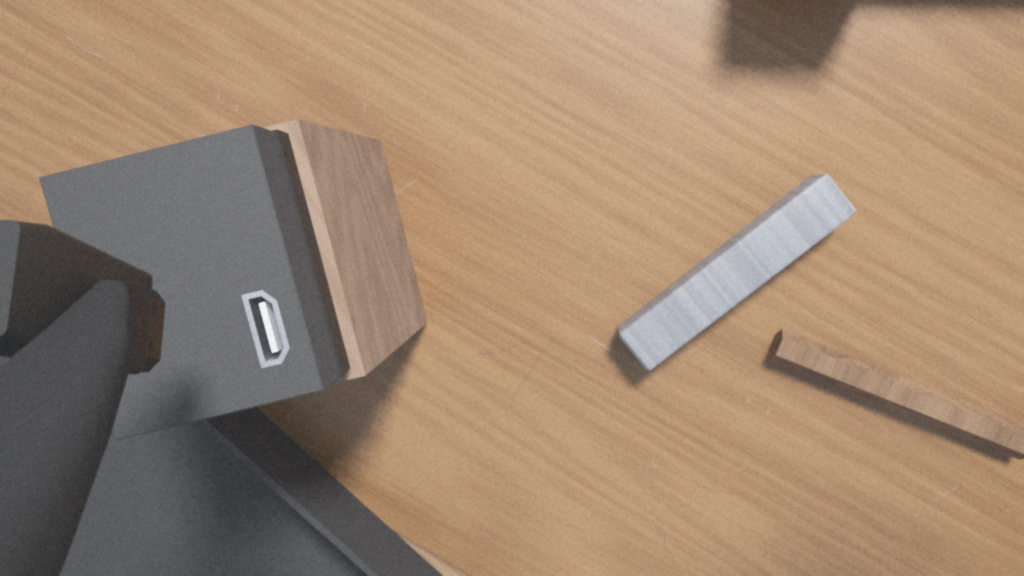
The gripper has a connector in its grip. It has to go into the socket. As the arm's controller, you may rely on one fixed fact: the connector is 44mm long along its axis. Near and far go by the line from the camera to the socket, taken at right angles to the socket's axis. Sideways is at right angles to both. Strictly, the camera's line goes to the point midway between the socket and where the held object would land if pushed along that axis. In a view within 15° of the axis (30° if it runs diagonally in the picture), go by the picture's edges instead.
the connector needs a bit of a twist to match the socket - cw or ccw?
ccw

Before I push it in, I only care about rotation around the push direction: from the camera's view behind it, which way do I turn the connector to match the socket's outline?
Counterclockwise

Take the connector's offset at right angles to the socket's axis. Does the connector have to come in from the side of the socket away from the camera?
Yes

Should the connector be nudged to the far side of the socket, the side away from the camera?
No

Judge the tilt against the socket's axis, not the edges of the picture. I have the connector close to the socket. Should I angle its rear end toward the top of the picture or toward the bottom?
Bottom

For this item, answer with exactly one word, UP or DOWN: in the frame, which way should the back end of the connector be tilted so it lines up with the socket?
DOWN

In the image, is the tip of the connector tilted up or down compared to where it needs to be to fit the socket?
down

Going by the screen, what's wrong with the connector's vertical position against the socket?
It's high

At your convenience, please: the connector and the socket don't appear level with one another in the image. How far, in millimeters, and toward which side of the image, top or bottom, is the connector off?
Toward the top, 7.9 mm
